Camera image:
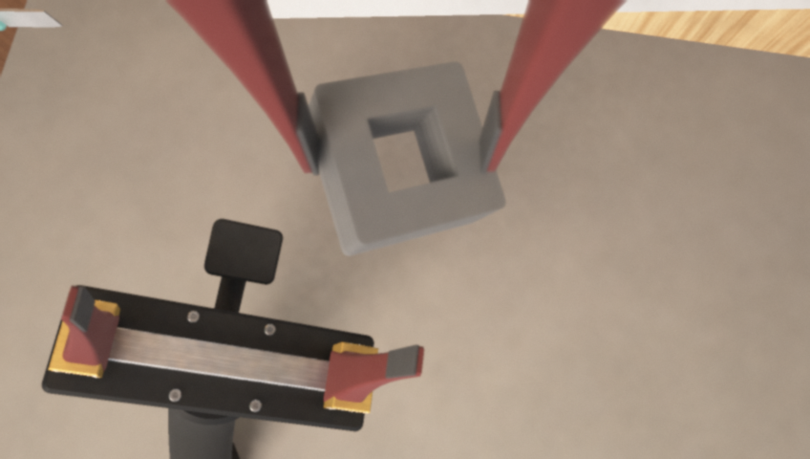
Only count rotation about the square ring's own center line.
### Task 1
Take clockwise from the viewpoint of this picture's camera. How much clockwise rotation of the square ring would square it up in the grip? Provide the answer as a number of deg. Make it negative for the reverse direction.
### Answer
+17
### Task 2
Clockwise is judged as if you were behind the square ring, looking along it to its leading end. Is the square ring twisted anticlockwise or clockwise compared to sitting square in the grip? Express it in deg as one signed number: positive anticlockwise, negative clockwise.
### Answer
+17
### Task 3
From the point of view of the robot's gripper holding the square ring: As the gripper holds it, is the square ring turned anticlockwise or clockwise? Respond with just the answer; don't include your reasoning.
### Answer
anticlockwise
